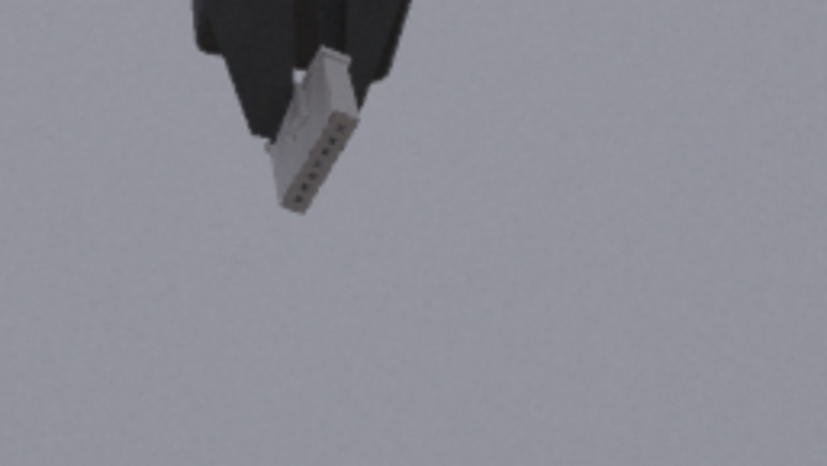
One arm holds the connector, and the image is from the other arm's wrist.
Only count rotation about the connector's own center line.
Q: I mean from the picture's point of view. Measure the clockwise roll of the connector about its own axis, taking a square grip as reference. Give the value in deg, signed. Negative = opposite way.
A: 12
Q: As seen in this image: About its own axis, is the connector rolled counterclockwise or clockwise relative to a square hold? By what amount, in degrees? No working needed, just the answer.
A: 12° clockwise
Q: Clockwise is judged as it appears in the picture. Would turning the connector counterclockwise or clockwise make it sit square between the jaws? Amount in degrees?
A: 12° counterclockwise
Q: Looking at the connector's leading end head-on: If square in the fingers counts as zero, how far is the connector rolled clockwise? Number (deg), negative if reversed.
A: 12
